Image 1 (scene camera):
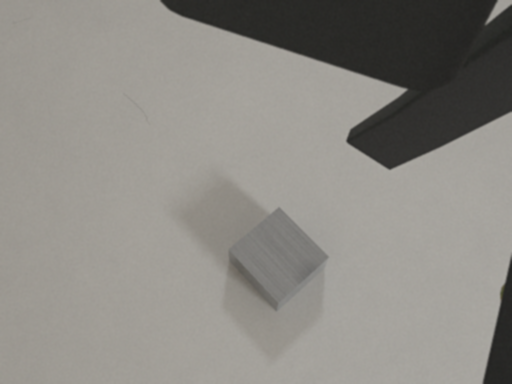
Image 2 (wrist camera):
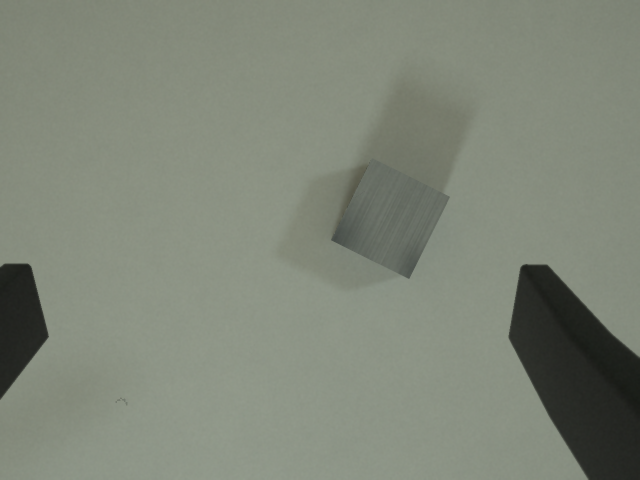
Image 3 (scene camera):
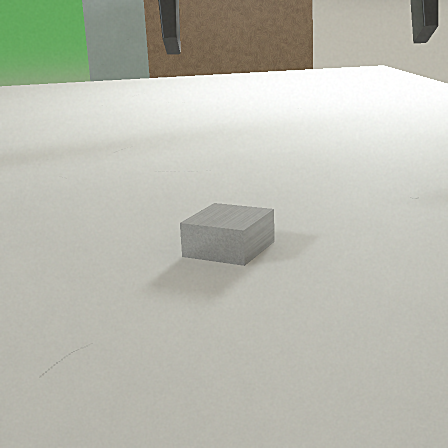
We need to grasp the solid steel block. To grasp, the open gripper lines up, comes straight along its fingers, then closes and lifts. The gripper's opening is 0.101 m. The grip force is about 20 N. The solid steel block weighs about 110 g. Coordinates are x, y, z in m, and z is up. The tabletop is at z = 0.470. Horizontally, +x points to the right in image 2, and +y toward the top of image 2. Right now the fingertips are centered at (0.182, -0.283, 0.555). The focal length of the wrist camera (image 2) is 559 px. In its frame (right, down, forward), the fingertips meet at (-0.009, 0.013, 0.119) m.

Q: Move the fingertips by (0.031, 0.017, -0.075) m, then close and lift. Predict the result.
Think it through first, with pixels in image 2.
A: Open fingertips: (239, 227) and (530, 228)
Their height above the table: 0.010 m
Way in: clear.
The fingers overlap it by 0.010 m from their tips.
Width at the pads: 0.038 m
Once gripped, the pads press on it head-on.
Weight: about 110 g
Center of mass: (388, 219)
The pads can hold that.
Answer: It's held firmly, and lifts cleanly.
